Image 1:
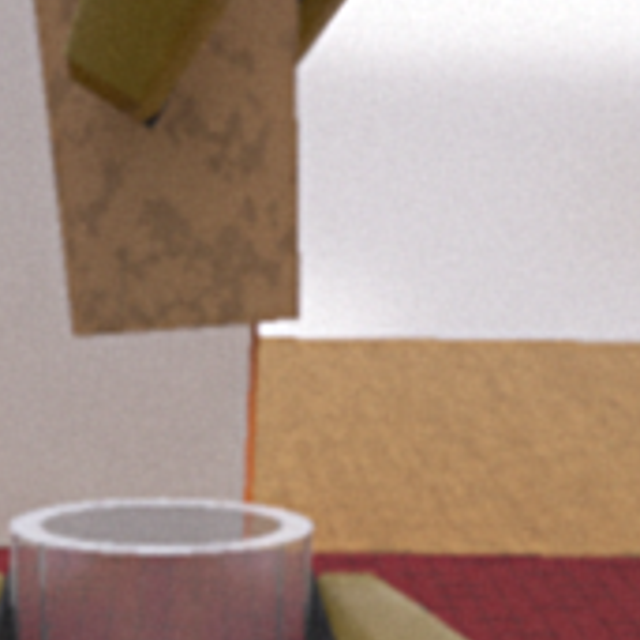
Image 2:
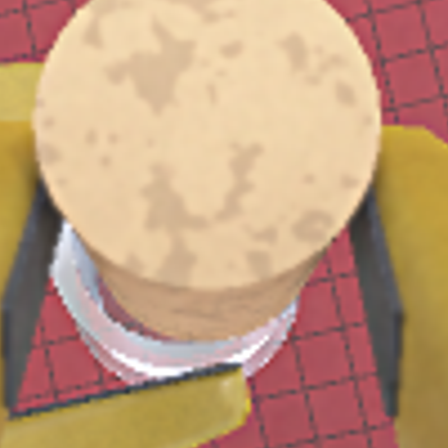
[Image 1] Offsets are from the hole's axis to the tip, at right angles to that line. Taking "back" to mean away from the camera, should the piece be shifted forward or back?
forward

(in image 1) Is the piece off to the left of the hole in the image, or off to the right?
It's off to the right.

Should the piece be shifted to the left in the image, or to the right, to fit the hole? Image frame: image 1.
It should be shifted to the left.

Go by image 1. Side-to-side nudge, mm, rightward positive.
-2.7 mm

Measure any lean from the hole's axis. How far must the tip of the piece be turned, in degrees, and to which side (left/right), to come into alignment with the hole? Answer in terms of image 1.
4.2 degrees, left

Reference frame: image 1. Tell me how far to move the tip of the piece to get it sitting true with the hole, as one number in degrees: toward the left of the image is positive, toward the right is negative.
4.2°
